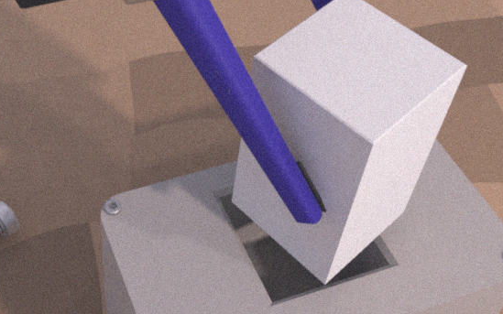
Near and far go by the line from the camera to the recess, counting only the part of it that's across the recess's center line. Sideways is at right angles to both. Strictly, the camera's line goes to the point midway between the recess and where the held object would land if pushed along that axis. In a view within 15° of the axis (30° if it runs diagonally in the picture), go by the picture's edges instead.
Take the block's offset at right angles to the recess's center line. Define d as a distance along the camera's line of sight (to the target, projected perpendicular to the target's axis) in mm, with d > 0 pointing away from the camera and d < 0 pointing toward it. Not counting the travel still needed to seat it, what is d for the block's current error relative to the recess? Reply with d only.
3.9
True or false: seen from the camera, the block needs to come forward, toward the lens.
True
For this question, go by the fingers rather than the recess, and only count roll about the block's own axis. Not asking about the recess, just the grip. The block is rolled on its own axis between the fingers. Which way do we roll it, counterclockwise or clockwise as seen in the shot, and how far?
Counterclockwise, 16°
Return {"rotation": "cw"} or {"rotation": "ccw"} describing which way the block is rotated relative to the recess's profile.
{"rotation": "ccw"}
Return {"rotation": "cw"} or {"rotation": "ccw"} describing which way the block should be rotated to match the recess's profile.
{"rotation": "cw"}
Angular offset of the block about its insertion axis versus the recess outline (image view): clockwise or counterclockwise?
counterclockwise
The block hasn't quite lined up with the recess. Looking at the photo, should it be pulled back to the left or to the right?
It should be pulled back to the left.
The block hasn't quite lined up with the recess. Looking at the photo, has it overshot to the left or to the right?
It has overshot to the right.
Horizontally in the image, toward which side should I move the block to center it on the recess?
The left.
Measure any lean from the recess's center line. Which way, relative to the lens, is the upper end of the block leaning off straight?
Toward the lens
